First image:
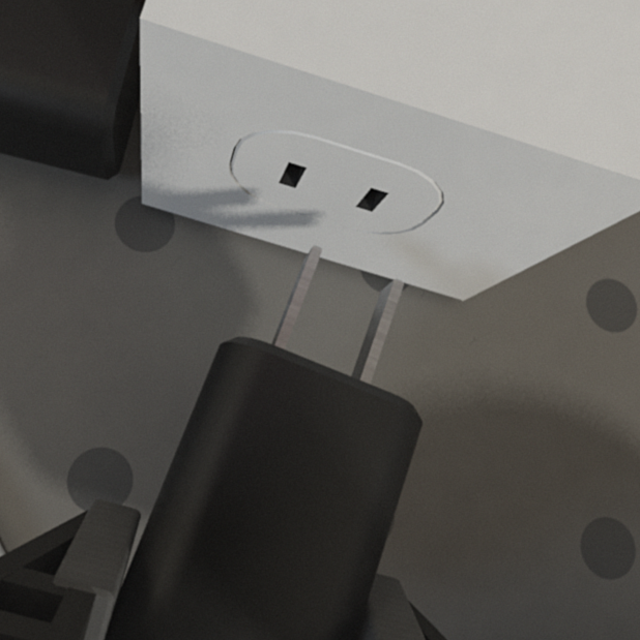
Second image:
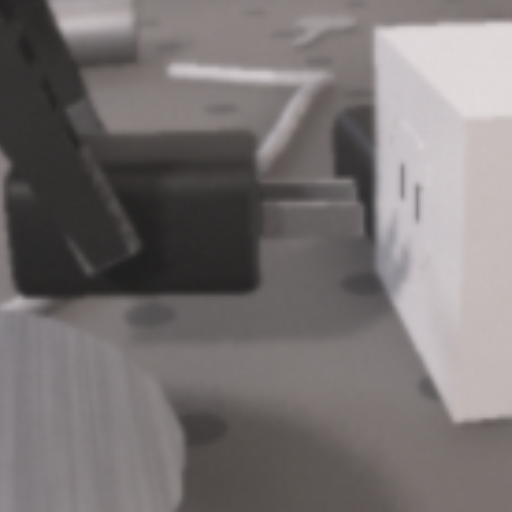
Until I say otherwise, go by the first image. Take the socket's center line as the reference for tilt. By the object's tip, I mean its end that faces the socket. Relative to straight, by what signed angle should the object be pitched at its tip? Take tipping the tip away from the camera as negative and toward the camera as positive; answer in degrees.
+2°
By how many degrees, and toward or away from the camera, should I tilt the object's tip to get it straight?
2 degrees, toward the camera.
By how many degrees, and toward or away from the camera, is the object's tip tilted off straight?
2 degrees, away from the camera.
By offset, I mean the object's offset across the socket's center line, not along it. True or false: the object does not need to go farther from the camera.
True
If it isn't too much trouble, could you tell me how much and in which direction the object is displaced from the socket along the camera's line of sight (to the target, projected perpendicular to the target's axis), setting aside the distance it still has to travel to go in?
1.2 mm away from the camera
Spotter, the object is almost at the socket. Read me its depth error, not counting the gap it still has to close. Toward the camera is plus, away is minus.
-1.2 mm
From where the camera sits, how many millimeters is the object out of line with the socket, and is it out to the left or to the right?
5.9 mm, to the right
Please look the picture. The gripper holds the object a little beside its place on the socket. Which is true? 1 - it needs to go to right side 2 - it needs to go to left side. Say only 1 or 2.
2
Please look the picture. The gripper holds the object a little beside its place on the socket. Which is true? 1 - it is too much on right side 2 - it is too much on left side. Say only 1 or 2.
1
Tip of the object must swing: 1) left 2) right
1
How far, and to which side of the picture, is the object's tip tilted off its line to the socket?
6° to the right
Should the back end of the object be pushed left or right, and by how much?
Right, 6°
